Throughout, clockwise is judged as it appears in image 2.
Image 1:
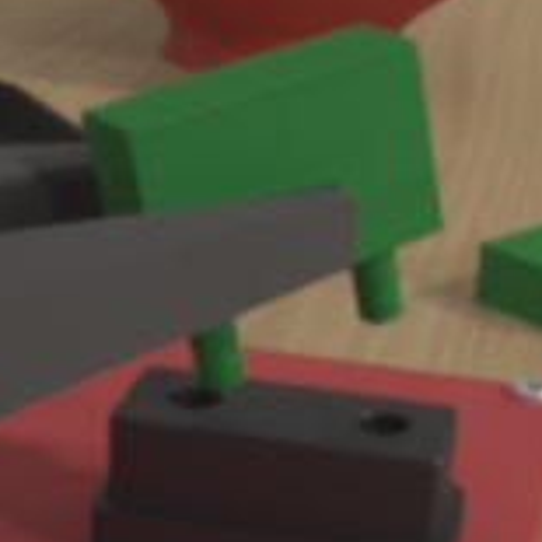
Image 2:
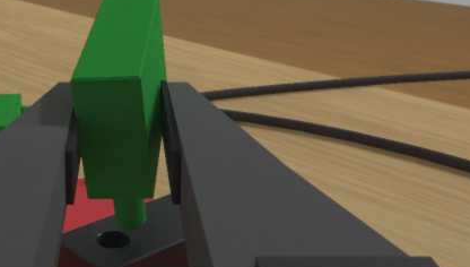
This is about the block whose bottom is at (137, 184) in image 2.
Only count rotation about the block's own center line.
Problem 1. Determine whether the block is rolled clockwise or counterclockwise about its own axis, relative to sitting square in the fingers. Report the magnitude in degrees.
clockwise, 7.2°
